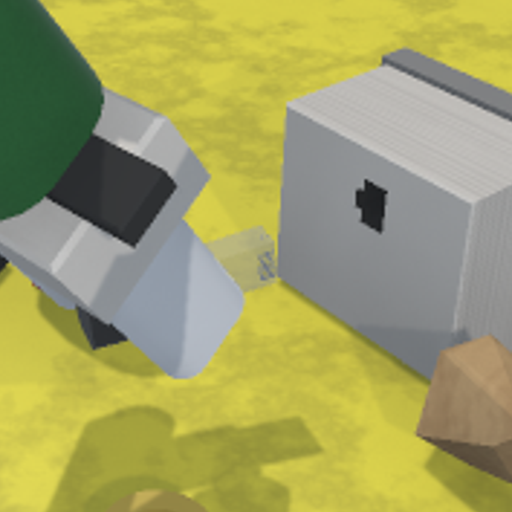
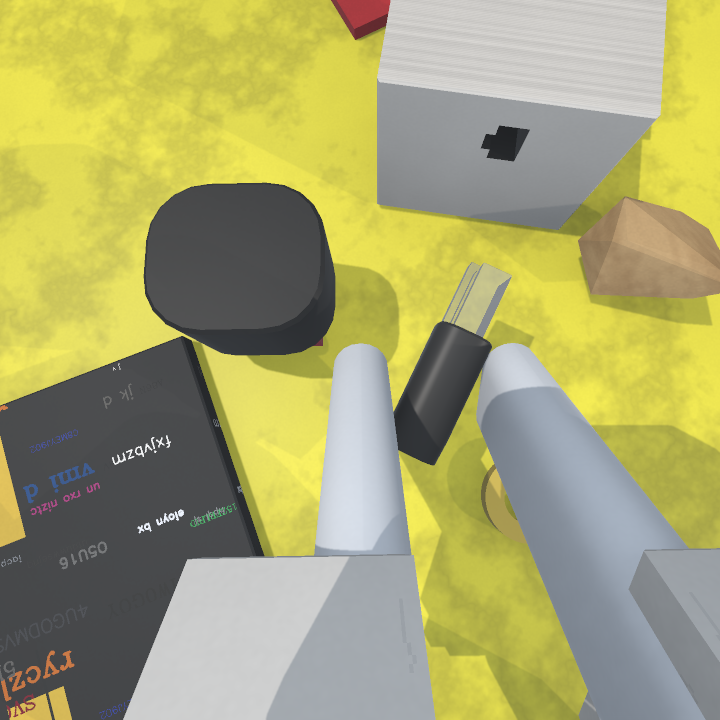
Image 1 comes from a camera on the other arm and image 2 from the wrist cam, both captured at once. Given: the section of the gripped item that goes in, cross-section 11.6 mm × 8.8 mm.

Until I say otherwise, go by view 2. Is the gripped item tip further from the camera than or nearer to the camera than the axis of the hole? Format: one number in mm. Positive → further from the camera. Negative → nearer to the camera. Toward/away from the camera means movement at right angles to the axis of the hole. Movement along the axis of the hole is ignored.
-0.2
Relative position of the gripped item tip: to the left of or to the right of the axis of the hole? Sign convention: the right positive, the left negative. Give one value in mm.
0.0
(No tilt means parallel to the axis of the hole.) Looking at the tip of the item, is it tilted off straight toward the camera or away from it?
Toward
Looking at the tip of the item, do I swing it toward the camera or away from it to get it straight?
Away
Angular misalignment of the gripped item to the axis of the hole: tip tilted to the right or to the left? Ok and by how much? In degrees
18° right
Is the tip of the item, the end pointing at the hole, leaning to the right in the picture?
Yes
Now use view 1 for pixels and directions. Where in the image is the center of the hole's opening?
[373, 206]
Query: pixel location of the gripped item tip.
[269, 253]
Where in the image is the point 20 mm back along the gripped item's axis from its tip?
[185, 281]
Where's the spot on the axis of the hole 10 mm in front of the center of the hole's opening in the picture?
[343, 220]
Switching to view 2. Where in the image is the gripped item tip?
[491, 274]
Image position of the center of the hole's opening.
[507, 144]
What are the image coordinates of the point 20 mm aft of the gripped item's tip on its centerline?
[453, 354]
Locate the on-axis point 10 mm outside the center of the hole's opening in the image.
[502, 182]
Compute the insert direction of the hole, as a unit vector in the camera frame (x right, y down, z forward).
[0.15, -0.97, 0.17]
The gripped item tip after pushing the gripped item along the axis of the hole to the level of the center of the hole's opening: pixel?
[507, 144]
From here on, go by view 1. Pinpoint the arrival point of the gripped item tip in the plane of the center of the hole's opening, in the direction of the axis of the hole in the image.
[373, 206]
